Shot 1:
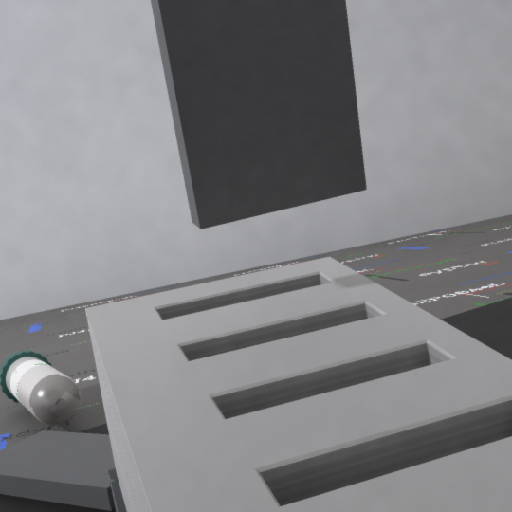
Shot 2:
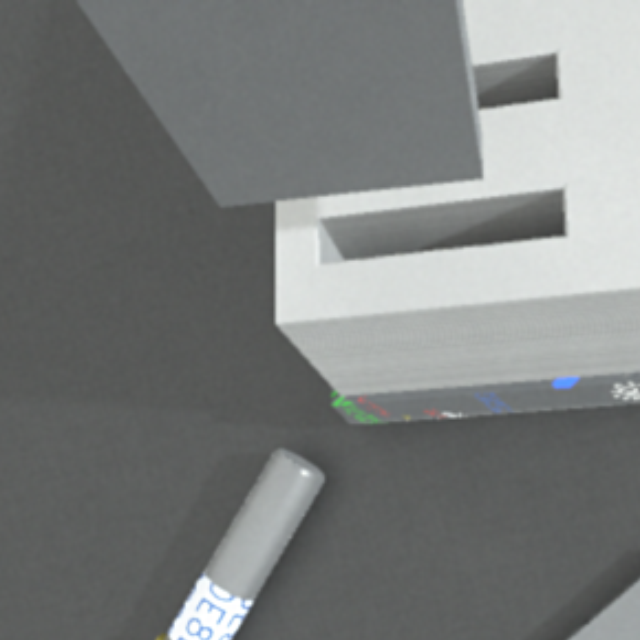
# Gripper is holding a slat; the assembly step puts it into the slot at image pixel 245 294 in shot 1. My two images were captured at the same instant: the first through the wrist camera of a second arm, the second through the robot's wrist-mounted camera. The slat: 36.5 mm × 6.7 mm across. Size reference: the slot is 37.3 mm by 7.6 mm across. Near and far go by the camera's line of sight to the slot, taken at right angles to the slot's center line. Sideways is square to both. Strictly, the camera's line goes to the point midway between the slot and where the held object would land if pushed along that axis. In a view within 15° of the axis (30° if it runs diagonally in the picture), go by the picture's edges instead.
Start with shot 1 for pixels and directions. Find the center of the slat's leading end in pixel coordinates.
x=280, y=206
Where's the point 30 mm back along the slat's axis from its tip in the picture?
x=258, y=58
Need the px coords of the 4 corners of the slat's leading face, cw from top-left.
x=192, y=223, x=352, y=185, x=366, y=189, x=200, y=229
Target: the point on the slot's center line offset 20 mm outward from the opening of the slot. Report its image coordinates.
x=234, y=202
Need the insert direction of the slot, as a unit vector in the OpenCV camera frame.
[0.12, 0.95, 0.28]
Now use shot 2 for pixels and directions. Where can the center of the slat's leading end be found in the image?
x=348, y=171
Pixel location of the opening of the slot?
x=437, y=225
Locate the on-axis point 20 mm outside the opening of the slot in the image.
x=413, y=161
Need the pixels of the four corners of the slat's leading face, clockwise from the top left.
x=221, y=163, x=481, y=133, x=483, y=180, x=220, y=207
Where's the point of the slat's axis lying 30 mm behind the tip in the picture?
x=295, y=41
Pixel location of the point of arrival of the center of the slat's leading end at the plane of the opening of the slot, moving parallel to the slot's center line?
x=376, y=226
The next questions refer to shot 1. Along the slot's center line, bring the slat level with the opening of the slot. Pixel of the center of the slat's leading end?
x=288, y=286
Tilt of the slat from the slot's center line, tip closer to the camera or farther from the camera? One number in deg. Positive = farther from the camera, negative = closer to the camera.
1
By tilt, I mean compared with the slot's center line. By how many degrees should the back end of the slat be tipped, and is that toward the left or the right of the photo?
3°, toward the right.
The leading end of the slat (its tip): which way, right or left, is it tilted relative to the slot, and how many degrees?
Right, 3°
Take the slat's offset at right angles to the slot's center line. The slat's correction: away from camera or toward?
Toward the camera.
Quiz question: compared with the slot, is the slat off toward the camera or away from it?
Away from it
